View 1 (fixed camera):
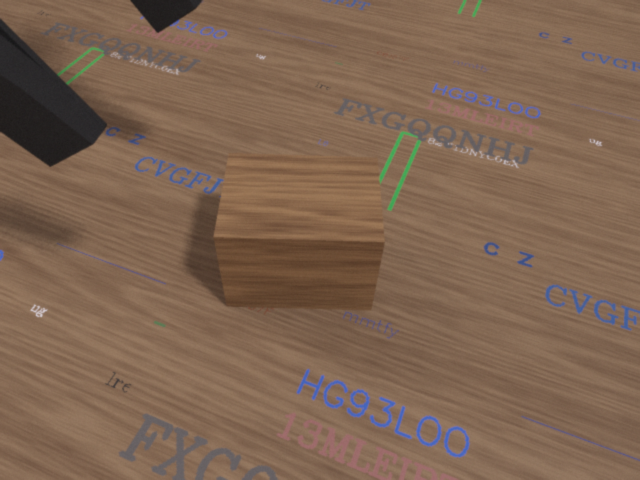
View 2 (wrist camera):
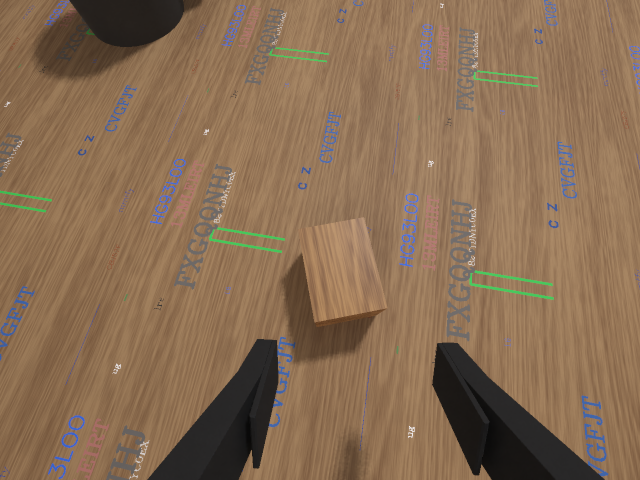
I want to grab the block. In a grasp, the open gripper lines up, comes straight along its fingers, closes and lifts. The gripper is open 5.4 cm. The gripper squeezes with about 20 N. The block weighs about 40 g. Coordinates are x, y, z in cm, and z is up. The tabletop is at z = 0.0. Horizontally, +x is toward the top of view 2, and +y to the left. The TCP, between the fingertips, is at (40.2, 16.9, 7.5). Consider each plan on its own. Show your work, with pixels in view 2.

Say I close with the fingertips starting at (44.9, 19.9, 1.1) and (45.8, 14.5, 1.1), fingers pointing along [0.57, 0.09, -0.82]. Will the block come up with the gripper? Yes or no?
Open fingertips: (293, 272) and (380, 258)
Their height above the table: 1.1 cm
Way in: clear.
The fingers overlap it by 3.8 cm from their tips.
Width at the pads: 3.6 cm
Once gripped, the pads press on it head-on.
Weight: about 40 g
Center of mass: (339, 274)
The pads can hold that.
Answer: Yes

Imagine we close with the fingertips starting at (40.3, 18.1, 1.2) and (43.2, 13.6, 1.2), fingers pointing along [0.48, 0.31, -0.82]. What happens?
Open fingertips: (322, 354) and (401, 300)
Their height above the table: 1.2 cm
Way in: clear.
The fingers overlap it by 1.0 cm from their tips.
They meet a corner or a slope.
That's too steep for friction to hold.
Answer: It slips out as the fingers close.

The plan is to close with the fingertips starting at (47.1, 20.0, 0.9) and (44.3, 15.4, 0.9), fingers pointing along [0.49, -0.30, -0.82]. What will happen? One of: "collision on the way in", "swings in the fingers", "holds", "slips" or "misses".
Open fingertips: (293, 240) and (368, 283)
Their height above the table: 0.9 cm
Way in: a finger hits the block at (352, 314).
Answer: collision on the way in

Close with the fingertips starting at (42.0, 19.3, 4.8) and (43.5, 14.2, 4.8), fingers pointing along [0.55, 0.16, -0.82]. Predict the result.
Open fingertips: (294, 315) and (405, 282)
Their height above the table: 4.8 cm
Way in: clear.
Between the pads: nothing. They close 0.7 cm short of it.
Answer: The fingers miss it, and close on air.

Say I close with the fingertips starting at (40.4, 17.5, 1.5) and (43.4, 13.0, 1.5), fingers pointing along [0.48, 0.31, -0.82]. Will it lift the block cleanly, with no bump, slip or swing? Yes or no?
Open fingertips: (333, 352) and (412, 297)
Their height above the table: 1.5 cm
Way in: clear.
The fingers overlap it by 0.6 cm from their tips.
They meet a corner or a slope.
That's too steep for friction to hold.
Answer: No
